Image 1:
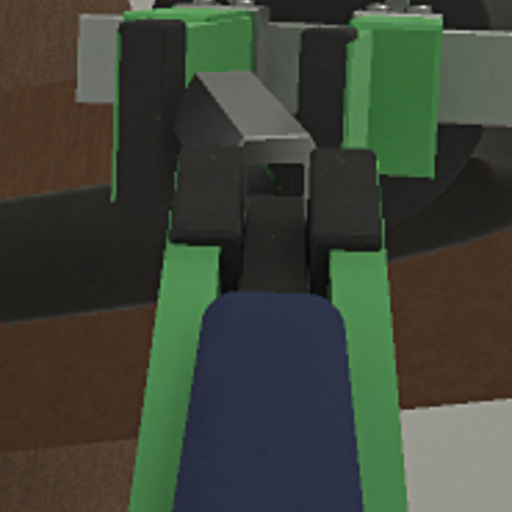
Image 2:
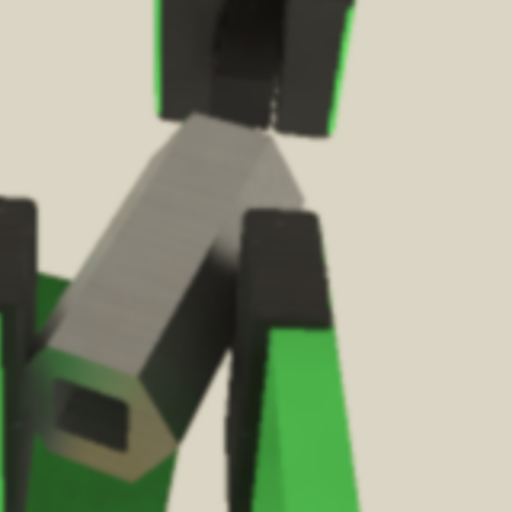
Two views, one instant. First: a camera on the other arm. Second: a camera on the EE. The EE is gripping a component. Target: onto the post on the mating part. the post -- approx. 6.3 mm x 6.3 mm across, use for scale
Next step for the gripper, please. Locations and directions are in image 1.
Tilt the component's tail end 14 deg right, pivoting on its leading end. Then slide it straight on.
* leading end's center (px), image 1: (275, 191)
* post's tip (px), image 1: (275, 223)
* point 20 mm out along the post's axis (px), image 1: (277, 169)
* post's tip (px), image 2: (241, 103)
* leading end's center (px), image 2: (228, 175)
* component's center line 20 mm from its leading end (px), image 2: (148, 314)
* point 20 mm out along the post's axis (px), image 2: (219, 237)
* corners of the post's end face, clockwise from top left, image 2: (212, 75), (276, 82), (270, 131), (208, 124)
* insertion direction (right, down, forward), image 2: [0.23, -0.64, 0.73]
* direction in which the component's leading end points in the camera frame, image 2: [0.46, -0.60, 0.66]
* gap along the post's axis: 1.13 cm
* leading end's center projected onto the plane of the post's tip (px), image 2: (240, 103)
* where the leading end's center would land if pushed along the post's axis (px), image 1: (274, 223)
